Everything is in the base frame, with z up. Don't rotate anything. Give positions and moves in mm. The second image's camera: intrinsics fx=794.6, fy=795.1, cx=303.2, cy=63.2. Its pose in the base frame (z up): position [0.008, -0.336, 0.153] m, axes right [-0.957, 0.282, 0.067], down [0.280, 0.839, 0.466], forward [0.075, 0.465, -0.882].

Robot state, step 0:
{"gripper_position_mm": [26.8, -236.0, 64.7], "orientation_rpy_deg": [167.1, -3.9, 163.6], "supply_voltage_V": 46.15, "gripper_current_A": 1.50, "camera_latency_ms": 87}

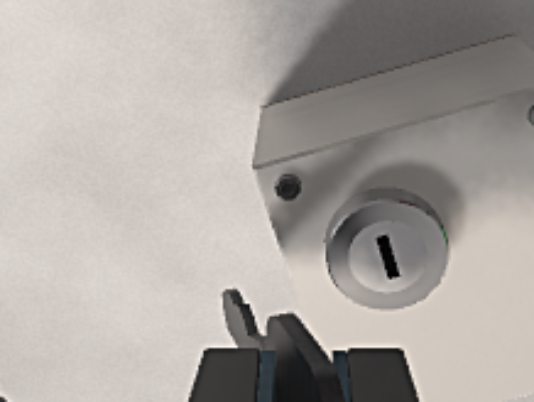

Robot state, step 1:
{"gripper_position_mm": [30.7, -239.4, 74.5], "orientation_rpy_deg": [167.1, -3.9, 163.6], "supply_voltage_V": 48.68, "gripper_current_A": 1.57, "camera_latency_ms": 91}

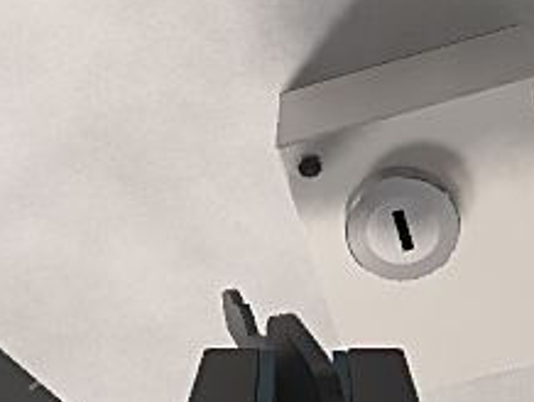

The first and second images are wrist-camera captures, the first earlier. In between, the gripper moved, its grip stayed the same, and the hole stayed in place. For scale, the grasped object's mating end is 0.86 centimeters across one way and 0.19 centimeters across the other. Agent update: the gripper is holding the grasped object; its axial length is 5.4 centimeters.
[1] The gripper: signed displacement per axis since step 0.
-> [3.9, -3.4, 9.8]
